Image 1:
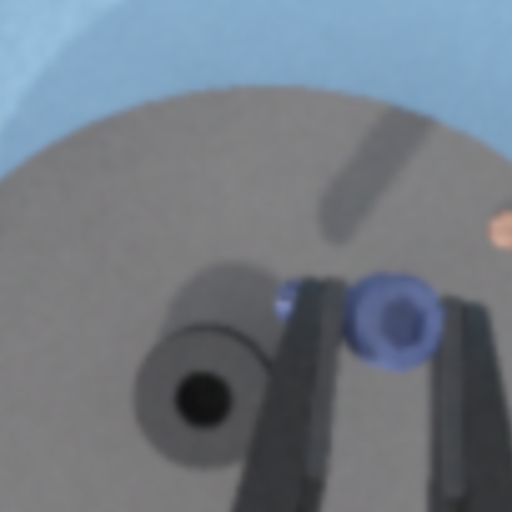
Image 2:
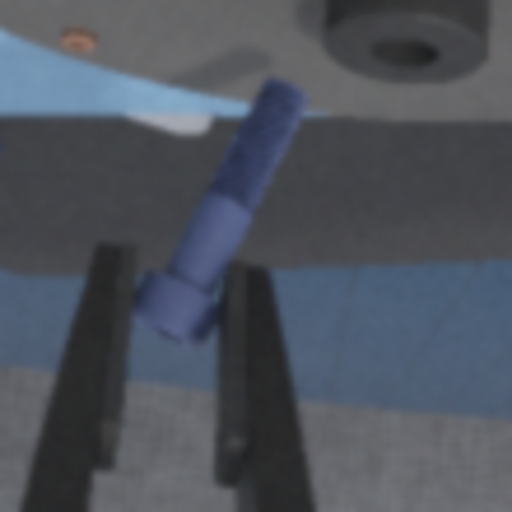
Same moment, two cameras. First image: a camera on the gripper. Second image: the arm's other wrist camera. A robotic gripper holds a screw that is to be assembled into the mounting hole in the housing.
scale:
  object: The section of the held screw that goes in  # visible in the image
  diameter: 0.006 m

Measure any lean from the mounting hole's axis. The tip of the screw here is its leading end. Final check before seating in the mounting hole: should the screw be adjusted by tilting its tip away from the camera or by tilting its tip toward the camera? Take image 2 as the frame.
It should be adjusted by tilting its tip 2° toward the camera.
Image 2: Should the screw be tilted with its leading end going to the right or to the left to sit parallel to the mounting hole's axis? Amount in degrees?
19° left
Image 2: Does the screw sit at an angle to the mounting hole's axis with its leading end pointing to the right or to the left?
Right
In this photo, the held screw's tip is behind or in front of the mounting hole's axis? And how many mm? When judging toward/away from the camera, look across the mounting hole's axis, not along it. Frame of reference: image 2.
11.1 mm behind
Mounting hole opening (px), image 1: (203, 400)
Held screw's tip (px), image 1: (298, 301)
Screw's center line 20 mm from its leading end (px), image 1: (361, 314)
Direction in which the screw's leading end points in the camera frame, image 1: [-0.48, -0.04, 0.88]
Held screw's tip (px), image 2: (287, 91)
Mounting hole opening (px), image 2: (405, 53)
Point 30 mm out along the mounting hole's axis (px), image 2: (381, 339)
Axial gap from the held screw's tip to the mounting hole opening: 1.0 mm
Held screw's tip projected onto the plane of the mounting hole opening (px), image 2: (288, 82)
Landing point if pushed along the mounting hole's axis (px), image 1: (298, 301)
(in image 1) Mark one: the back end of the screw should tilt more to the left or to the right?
left
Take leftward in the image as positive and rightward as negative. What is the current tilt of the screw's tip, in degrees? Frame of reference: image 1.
19°
